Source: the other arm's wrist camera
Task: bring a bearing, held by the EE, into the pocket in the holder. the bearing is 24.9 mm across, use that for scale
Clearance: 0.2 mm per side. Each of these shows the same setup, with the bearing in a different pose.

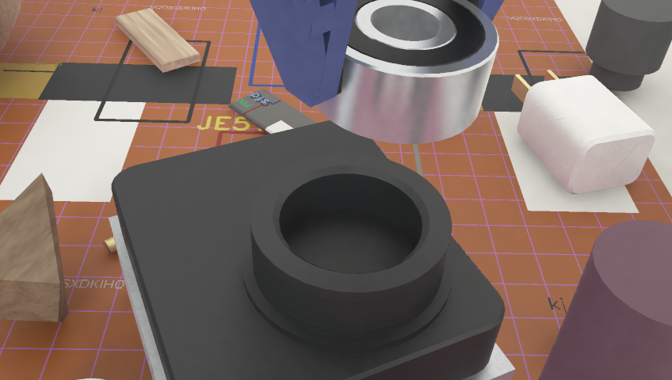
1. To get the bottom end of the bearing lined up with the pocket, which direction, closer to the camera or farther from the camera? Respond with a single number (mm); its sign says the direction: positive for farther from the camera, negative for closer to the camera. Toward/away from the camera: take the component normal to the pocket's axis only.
+3.4
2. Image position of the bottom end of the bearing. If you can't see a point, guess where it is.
(393, 88)
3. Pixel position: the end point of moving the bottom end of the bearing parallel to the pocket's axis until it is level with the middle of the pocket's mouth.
(377, 231)

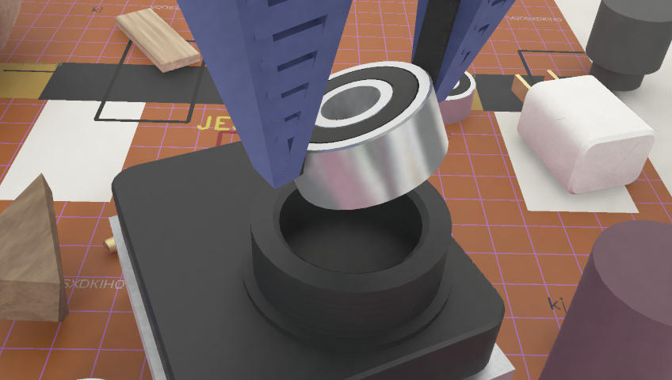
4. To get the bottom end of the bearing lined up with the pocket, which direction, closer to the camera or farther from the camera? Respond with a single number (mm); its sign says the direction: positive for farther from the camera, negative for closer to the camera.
+2.3
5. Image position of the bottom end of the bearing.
(370, 158)
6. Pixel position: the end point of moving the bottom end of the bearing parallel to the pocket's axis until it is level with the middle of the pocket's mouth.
(364, 225)

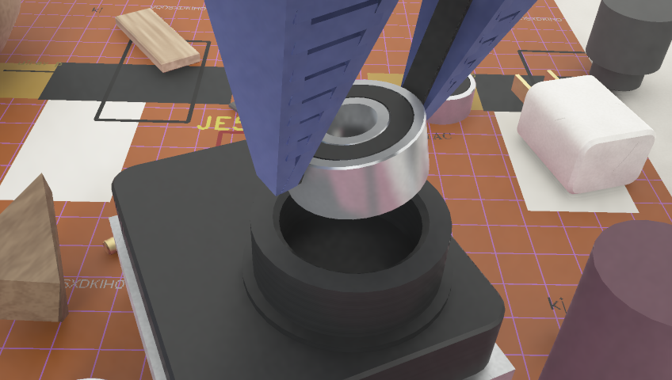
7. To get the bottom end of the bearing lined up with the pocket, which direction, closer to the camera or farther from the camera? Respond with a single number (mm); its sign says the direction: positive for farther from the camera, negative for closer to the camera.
-4.0
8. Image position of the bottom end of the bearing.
(356, 169)
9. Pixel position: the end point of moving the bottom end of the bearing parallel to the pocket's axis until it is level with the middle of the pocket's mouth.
(354, 200)

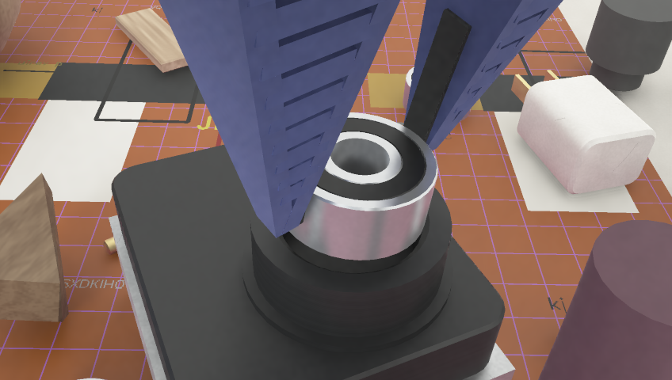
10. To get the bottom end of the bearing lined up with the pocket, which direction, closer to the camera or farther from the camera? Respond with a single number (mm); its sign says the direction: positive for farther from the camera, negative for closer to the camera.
+3.0
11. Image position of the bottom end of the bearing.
(351, 205)
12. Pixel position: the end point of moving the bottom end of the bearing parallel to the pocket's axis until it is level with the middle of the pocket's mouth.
(350, 226)
